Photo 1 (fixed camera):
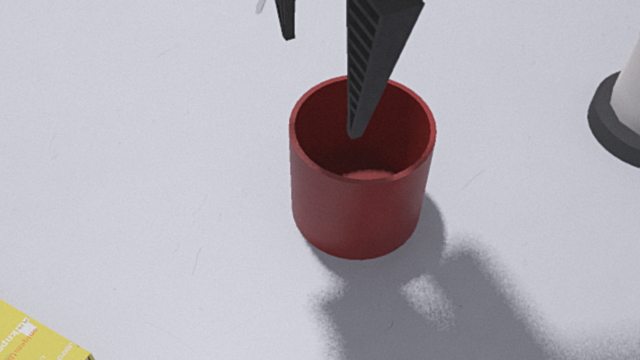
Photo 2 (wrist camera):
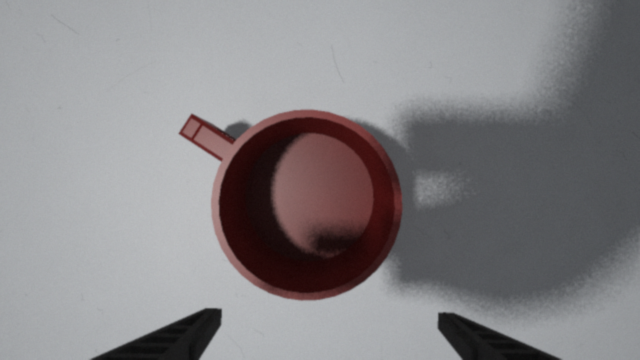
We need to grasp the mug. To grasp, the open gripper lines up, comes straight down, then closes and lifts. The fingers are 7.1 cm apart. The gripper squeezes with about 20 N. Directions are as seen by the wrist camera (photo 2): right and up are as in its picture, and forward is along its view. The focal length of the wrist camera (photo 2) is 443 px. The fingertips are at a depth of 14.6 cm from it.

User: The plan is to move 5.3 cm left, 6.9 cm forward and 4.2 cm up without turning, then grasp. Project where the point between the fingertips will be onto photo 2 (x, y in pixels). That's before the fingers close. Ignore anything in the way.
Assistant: (217, 188)

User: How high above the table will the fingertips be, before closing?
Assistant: 6.8 cm

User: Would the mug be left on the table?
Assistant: No.

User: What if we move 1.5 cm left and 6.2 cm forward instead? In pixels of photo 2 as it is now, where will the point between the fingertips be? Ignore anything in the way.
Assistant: (295, 277)

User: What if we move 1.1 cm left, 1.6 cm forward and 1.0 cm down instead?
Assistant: (298, 332)

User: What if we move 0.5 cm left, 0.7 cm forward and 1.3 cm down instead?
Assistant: (315, 349)
